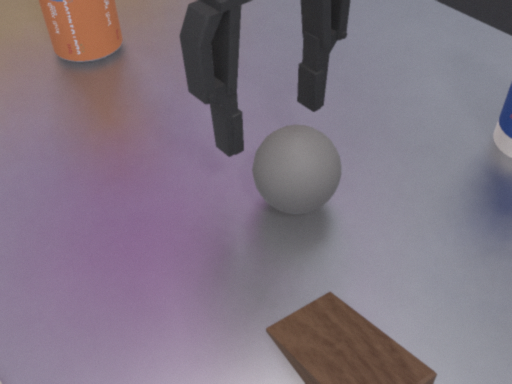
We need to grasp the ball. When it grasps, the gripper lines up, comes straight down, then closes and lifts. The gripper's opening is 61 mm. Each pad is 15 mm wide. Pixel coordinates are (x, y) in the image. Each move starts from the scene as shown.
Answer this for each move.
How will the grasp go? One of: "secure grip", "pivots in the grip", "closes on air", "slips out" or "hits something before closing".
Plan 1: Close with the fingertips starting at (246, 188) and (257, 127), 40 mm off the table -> slips out
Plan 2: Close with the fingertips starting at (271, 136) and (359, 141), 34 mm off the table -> hits something before closing
